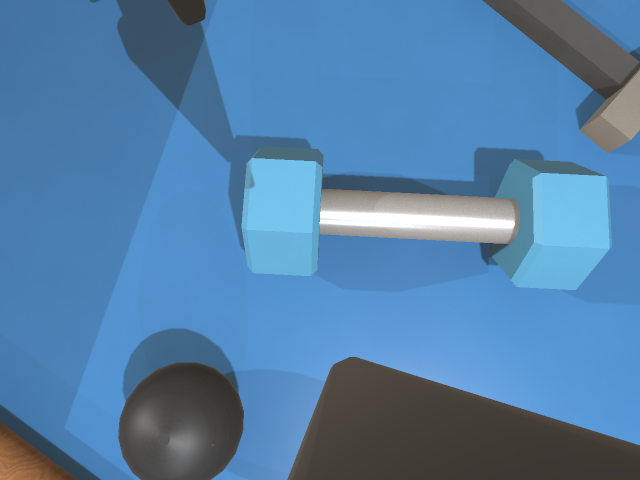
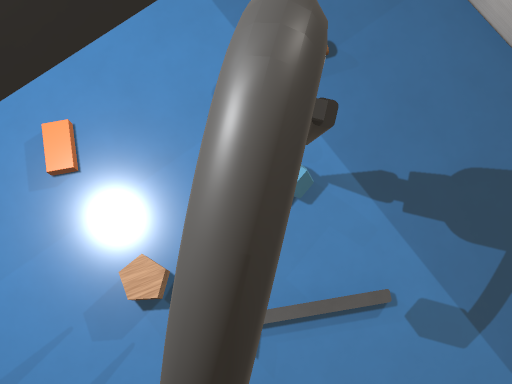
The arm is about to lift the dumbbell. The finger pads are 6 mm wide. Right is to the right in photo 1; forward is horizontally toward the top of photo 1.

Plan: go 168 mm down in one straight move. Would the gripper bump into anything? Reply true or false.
true
